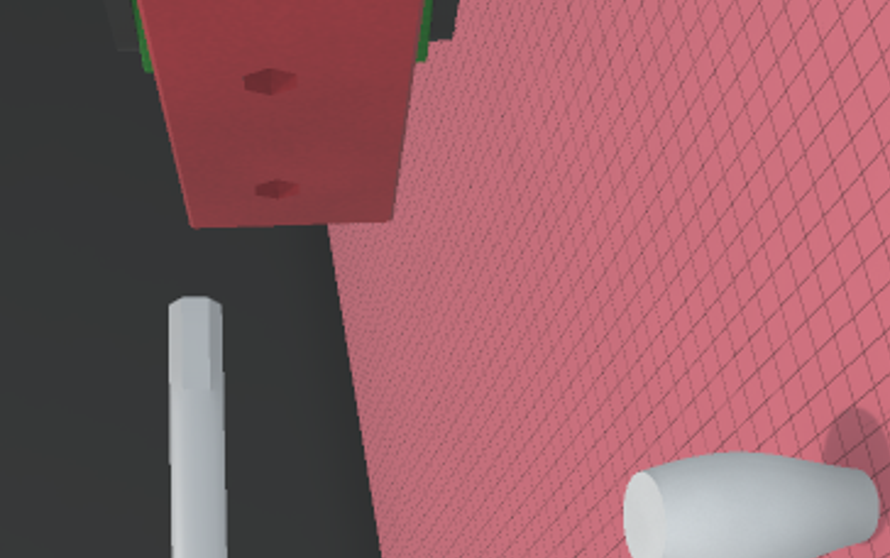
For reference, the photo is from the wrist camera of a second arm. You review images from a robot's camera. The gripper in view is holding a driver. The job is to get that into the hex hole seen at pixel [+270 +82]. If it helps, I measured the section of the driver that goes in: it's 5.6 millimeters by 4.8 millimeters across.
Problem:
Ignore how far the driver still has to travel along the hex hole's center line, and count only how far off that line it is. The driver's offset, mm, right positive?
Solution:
-8.3 mm
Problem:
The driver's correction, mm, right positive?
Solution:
8.3 mm
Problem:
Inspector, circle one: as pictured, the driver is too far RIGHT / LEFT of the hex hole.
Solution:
Left
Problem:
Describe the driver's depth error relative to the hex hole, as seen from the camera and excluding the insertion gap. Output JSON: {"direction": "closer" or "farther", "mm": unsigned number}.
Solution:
{"direction": "farther", "mm": 7.5}
